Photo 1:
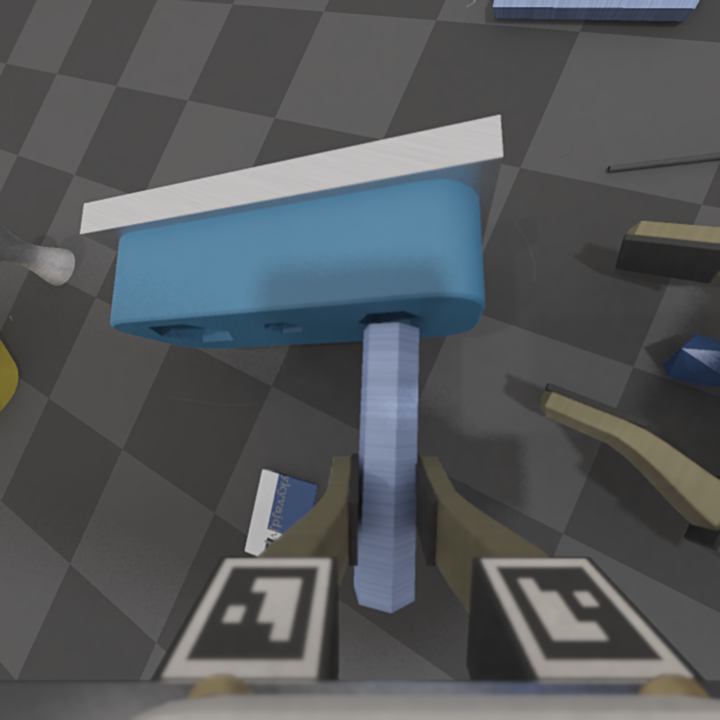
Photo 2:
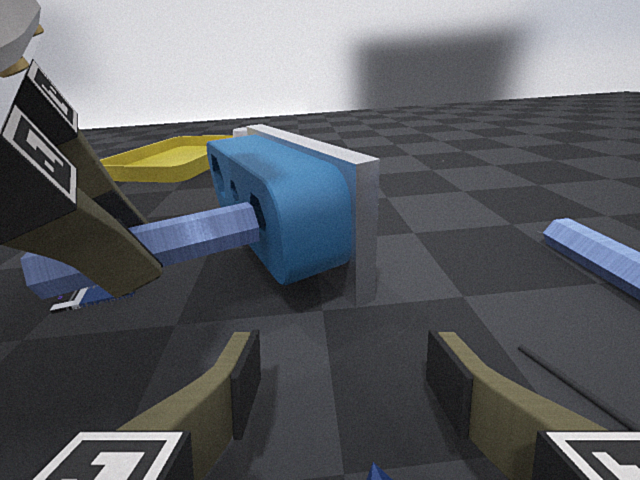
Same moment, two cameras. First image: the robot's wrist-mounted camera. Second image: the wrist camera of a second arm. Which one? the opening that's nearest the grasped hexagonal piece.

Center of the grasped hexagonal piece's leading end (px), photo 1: (390, 329)
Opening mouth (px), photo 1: (390, 320)
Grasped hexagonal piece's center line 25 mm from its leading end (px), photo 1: (388, 423)
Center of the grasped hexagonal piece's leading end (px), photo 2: (253, 221)
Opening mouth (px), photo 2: (257, 214)
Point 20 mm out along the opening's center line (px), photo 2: (202, 228)
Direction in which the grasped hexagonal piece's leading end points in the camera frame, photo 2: [0.89, -0.26, 0.38]
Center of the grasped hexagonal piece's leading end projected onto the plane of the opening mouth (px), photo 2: (258, 220)
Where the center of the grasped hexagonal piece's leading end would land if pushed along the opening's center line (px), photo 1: (390, 322)

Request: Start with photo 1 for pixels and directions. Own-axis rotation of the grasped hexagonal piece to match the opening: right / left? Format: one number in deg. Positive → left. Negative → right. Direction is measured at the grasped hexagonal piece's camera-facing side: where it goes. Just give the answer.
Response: -5

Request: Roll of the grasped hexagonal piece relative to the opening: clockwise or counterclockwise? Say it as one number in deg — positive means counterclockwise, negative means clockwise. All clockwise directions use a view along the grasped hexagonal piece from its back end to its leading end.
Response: 5

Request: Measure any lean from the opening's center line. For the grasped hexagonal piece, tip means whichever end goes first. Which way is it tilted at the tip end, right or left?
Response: right

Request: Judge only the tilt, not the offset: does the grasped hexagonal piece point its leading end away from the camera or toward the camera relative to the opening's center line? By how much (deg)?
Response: 0°

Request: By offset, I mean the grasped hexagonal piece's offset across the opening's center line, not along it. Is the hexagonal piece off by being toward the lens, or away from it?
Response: Away from the lens, 2.3 mm.

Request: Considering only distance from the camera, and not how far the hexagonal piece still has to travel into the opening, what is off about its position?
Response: It is too far from the camera

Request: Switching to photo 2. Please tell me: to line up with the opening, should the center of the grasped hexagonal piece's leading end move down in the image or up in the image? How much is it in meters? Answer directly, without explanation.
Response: Up, 0.0019 m

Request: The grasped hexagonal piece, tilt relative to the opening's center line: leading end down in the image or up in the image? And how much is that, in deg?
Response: Down, 1°

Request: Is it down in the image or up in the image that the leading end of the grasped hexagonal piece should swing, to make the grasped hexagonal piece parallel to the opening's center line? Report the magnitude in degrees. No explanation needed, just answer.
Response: Up, 1°
